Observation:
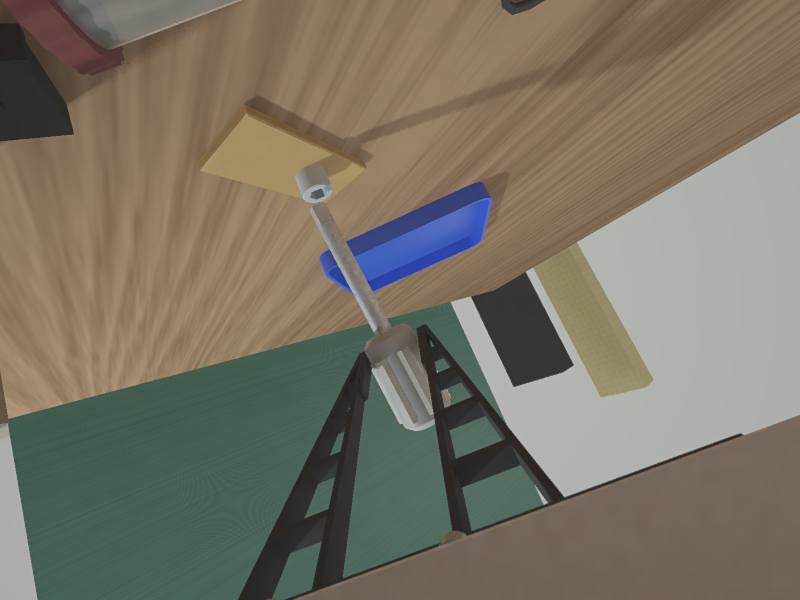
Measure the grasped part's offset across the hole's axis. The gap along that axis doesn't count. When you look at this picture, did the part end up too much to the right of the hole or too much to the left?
left

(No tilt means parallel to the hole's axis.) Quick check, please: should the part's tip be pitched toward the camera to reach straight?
No

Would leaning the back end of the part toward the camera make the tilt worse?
No

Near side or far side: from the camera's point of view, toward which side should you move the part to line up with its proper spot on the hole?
Far side

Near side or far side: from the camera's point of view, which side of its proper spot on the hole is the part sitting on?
Near side

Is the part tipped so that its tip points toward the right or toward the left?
Its tip points toward the left.

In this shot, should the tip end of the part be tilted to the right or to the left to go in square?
It should be tilted to the right.

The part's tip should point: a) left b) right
b
